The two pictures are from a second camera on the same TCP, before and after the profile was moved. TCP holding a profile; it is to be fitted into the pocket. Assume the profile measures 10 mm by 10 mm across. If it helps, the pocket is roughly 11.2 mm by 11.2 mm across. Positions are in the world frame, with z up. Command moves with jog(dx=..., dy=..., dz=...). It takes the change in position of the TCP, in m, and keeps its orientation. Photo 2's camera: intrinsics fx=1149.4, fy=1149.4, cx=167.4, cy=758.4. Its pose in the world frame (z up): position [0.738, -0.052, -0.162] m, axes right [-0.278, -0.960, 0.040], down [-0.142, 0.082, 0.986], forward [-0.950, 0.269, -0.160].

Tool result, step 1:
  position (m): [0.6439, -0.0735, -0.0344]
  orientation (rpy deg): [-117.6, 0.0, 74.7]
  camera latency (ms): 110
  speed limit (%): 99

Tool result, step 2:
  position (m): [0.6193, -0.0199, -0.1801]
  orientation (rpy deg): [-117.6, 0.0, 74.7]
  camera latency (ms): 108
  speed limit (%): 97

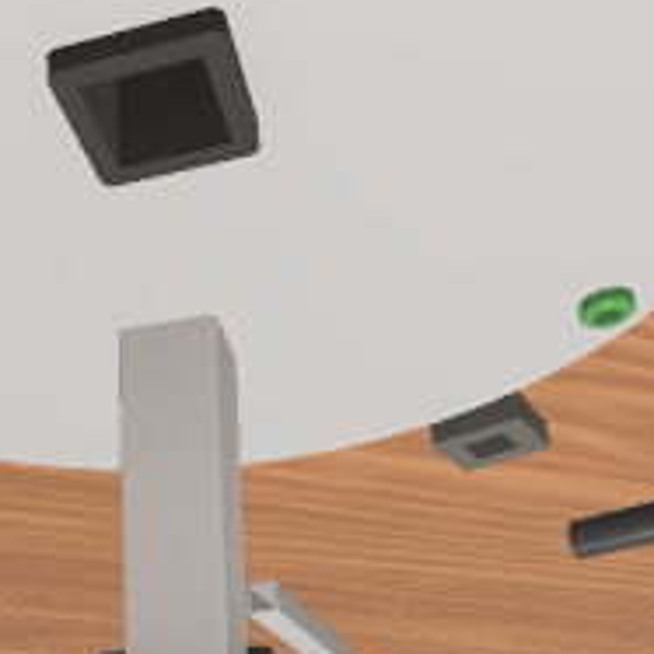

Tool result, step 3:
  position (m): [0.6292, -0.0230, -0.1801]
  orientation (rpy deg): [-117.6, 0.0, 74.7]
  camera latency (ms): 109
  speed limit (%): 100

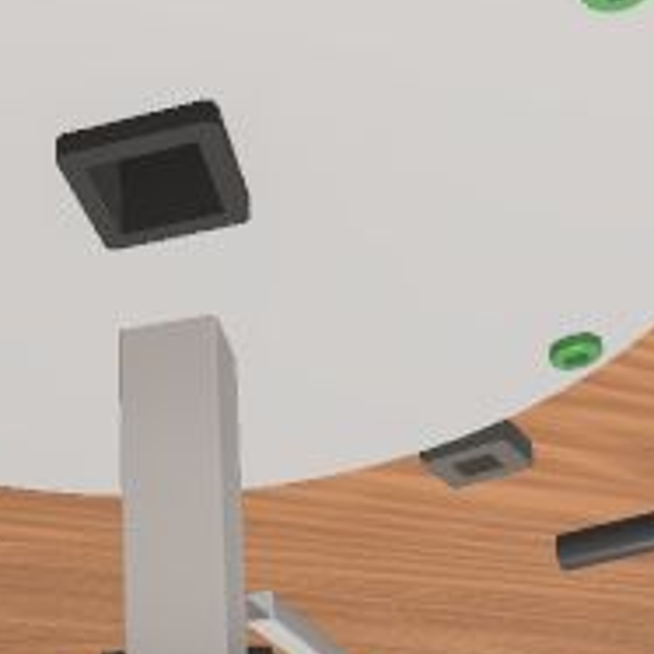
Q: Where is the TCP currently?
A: [0.6292, -0.0230, -0.1801]
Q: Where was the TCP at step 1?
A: [0.6439, -0.0735, -0.0344]
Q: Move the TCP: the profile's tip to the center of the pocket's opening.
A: jog(dx=0.0052, dy=0.0001, dz=-0.0138)
